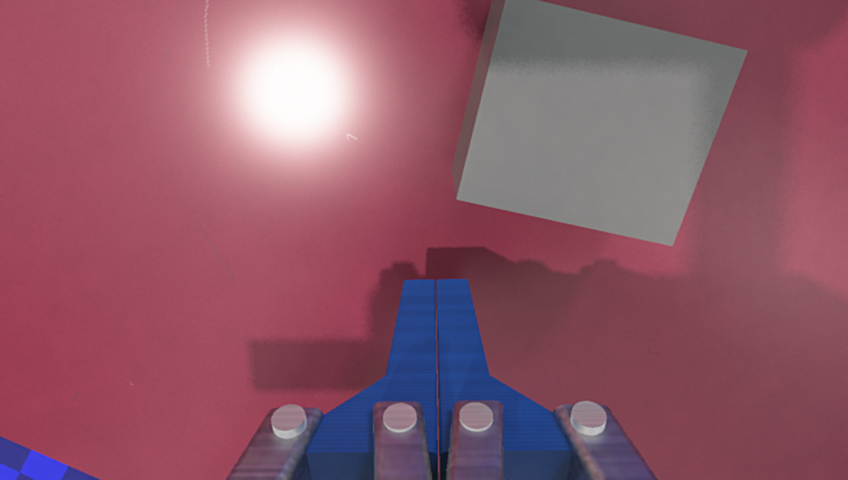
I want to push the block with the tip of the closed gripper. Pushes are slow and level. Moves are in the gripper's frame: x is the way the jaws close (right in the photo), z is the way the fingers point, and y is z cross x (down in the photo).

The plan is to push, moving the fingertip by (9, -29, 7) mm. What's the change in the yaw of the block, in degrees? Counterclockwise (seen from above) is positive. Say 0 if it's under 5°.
-22

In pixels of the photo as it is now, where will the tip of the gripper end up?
(485, 155)

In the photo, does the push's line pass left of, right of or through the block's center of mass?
Left of it
